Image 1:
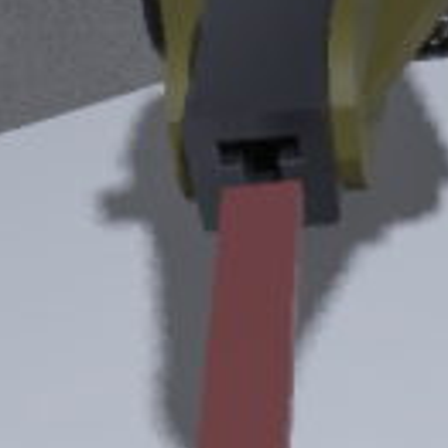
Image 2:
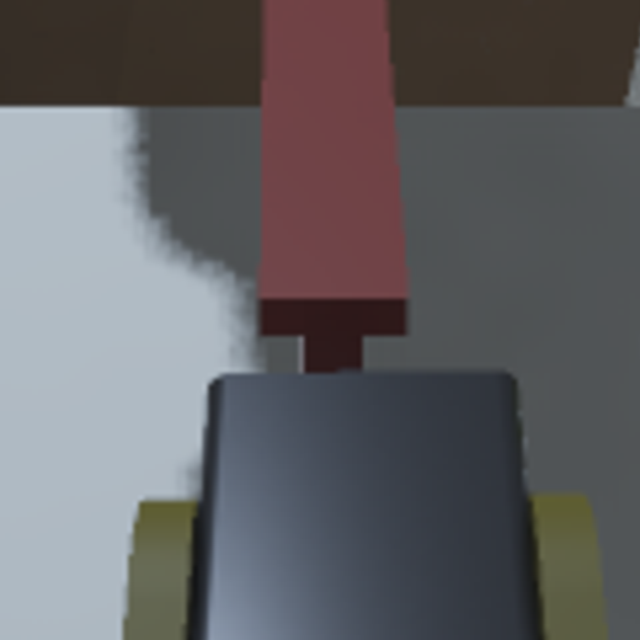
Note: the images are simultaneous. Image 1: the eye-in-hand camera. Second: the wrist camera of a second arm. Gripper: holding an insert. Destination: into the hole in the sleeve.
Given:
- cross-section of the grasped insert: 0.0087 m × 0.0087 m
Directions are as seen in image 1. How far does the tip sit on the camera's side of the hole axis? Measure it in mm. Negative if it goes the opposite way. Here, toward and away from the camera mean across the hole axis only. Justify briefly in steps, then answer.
Image 1: tip at [267, 213], hole at [261, 173]
Image 2: tip at [333, 360], hole at [364, 490]
Let g be the gap along the axis, d the offset away from image 1's camera, and s the offset to the right in image 1
s ≈ 1.3 mm
In image 1 it looks 4.4 mm out along the axis: 0.61 g + 0.79 d = 4.4
In image 2 it looks 7.7 mm out along the axis: 0.66 g - 0.73 d - 0.19 s = 7.7
Solving: g = 9.8 mm, d = -2.0 mm
Answer: 2.0
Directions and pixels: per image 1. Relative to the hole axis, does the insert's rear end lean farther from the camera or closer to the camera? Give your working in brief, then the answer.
Tip at [267, 213]
30 mm back along its center line: [254, 410]
If it were straight, that would be at [245, 402]
The difference has a component of 7.4 px farther from the camera
At about 6.82 px/mm, that's 7.4 / 6.82 = 1.1 mm
Its rear end leans asin(1.1 / 30) = 2° that way, so its tip points closer to the camera
Answer: Farther
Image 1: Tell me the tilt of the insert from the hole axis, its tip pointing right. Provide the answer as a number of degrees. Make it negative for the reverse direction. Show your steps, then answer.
Tip at [267, 213]
30 mm back along its center line: [254, 410]
If it were straight, that would be at [245, 402]
The difference has a component of 9.7 px right
At about 9.91 px/mm, that's 9.7 / 9.91 = 1.0 mm
Its rear end leans asin(1.0 / 30) = 2° that way, so its tip points left
Answer: -2
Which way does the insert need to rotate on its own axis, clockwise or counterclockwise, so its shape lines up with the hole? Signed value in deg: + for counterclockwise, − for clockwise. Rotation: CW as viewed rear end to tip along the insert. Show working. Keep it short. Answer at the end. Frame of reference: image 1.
Across its tip, its midline runs from [230, 217] to [305, 209]
Matched to the hole, that would run from [230, 217] to [305, 210]
So it's rolled about 2° counterclockwise
Answer: -2
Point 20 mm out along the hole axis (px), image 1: [247, 285]
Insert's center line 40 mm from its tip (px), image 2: [323, 40]
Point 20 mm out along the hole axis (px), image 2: [362, 279]
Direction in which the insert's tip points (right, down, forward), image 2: [0.05, 0.53, -0.85]
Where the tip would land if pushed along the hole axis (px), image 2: [332, 468]
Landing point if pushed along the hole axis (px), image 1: [274, 161]
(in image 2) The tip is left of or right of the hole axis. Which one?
Left
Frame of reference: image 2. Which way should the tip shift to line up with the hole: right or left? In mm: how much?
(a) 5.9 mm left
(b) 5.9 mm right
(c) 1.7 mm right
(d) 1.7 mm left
c
